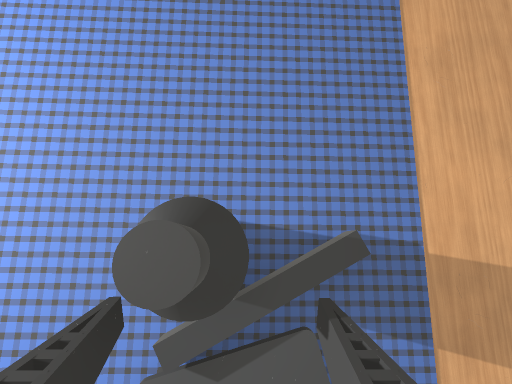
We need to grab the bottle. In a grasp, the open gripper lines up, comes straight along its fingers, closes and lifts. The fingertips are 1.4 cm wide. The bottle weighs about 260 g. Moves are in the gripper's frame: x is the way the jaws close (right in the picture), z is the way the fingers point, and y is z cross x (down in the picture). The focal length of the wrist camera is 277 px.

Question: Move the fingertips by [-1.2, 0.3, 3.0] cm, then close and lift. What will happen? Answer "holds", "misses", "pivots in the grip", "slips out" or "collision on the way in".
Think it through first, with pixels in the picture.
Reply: Open fingertips: [124, 277] and [280, 278]
Their height above the table: 10.5 cm
Way in: clear.
The fingers overlap it by 2.8 cm from their tips.
Width at the pads: 5.8 cm
Once gripped, the pads press on it about 10° from head-on.
Weight: about 260 g
Center of mass: [202, 253]
The pads can hold that.
Answer: holds

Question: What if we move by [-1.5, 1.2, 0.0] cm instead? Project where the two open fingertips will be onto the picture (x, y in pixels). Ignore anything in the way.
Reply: [88, 335] and [279, 336]

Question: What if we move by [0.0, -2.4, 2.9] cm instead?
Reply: [144, 230] and [307, 232]

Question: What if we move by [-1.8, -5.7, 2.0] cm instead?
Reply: [86, 163] and [275, 167]

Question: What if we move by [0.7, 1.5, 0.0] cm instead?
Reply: [143, 342] and [331, 342]

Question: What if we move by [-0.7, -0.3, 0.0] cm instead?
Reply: [103, 306] and [300, 307]

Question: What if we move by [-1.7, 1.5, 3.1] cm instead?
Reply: [119, 296] and [270, 297]

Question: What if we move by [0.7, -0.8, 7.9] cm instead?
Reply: [183, 223] and [300, 225]

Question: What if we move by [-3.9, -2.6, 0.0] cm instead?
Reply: [13, 252] and [224, 254]
